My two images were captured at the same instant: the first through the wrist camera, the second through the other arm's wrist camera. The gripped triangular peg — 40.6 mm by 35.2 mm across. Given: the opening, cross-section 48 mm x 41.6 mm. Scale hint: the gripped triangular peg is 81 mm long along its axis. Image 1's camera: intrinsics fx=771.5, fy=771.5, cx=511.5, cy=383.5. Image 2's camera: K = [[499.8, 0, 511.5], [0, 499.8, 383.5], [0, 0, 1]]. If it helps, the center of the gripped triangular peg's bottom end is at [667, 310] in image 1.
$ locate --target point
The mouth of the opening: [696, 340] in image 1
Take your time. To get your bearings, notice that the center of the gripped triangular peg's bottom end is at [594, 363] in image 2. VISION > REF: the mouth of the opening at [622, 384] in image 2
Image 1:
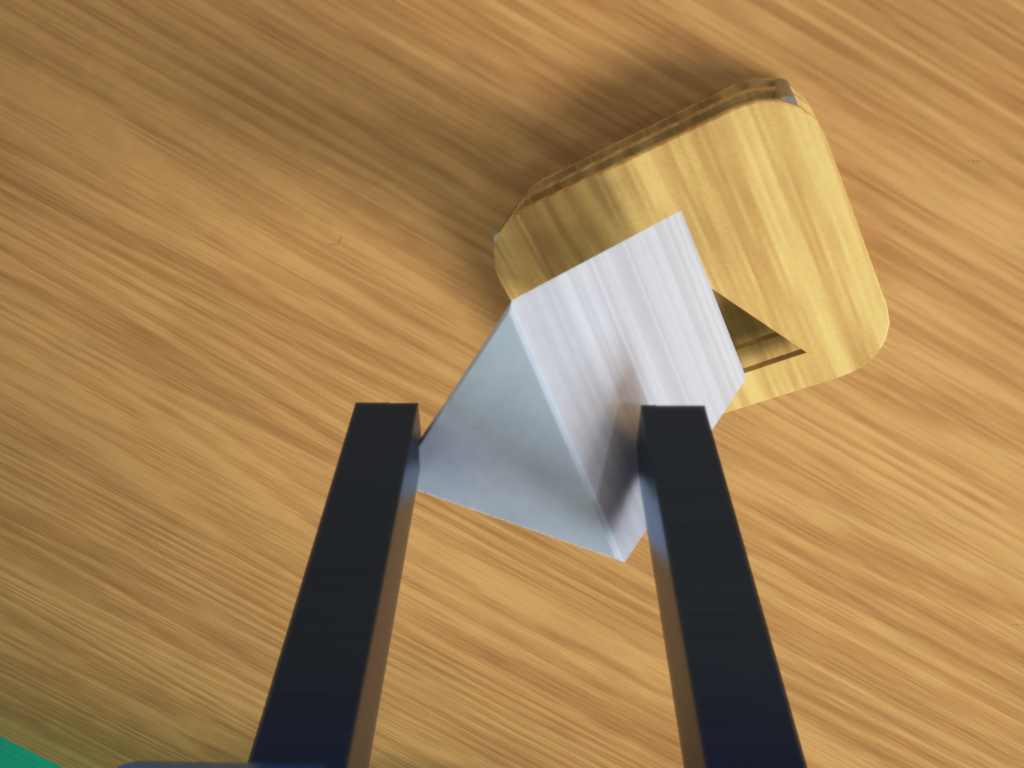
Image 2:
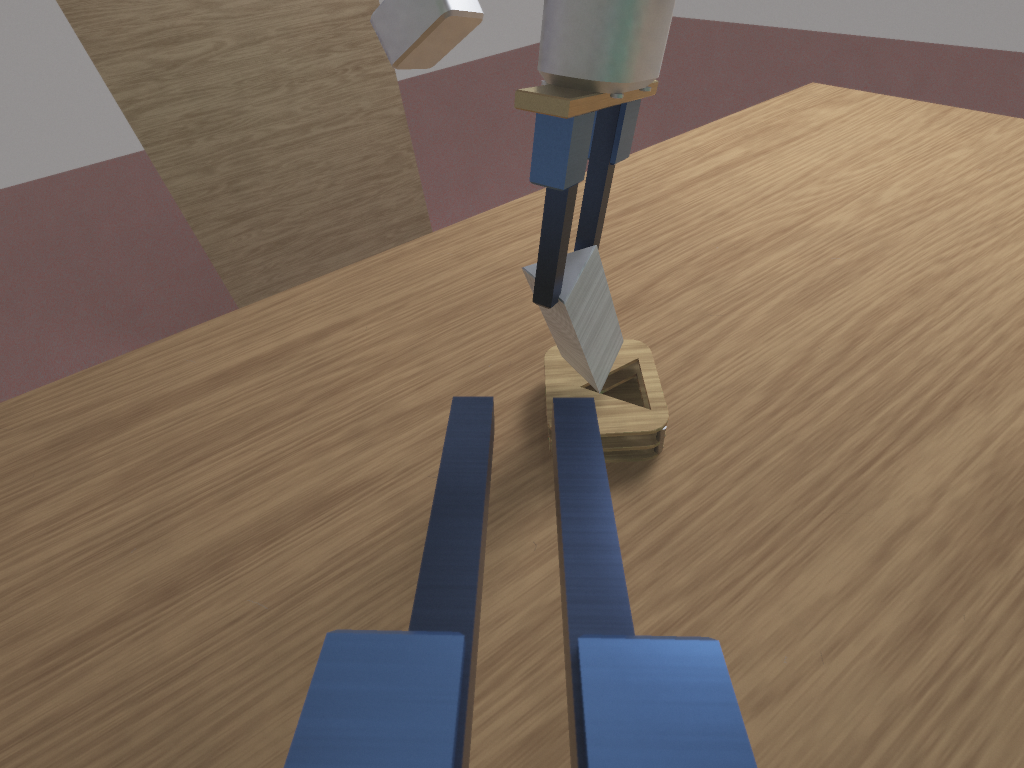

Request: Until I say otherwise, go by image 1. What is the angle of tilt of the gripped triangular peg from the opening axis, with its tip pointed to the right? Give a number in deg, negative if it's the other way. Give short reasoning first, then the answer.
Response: Tip at [667, 310]
50 mm back along its center line: [584, 382]
If it were straight, that would be at [653, 429]
The difference has a component of 71.8 px to the left
At about 5.61 px/mm, that's 71.8 / 5.61 = 12.8 mm
Its tail end leans asin(12.8 / 50) = 15° that way, so its tip points to the right
So: 15
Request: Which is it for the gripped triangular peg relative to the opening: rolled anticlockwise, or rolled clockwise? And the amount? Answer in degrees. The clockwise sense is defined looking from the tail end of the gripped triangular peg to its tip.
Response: Clockwise, 30 deg
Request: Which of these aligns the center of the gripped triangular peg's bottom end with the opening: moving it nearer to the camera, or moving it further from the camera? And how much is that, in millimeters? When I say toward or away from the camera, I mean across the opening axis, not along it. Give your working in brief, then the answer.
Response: Image 1: tip at [667, 310], opening at [696, 340]
Image 2: tip at [594, 363], opening at [622, 384]
Let g be the gap along the axis, d the offset away from image 1's camera, and s the offset to the right in image 1
s ≈ -7.4 mm
In image 1 it looks -6.6 mm out along the axis: 0.46 g + 0.89 d + 0.03 s = -6.6
In image 2 it looks 11.4 mm out along the axis: 0.71 g - 0.19 d + 0.68 s = 11.4
Solving: g = 18.6 mm, d = -16.8 mm
So: Further, 16.8 mm
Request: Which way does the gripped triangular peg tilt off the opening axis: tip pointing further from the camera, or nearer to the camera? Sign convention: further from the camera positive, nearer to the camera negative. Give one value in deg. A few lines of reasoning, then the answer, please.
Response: Tip at [667, 310]
50 mm back along its center line: [584, 382]
If it were straight, that would be at [653, 429]
The difference has a component of 34.1 px nearer to the camera
At about 4.72 px/mm, that's 34.1 / 4.72 = 7.2 mm
Its tail end leans asin(7.2 / 50) = 8° that way, so its tip points further from the camera
So: 8
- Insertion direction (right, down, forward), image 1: [0.22, -0.50, 0.84]
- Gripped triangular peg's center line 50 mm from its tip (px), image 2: [575, 311]
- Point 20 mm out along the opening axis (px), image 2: [624, 361]
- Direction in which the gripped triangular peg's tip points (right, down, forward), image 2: [0.34, 0.55, 0.76]
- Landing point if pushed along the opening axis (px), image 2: [594, 384]
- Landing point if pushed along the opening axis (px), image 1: [671, 279]
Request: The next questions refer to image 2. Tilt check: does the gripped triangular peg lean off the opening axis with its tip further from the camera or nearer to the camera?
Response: Further
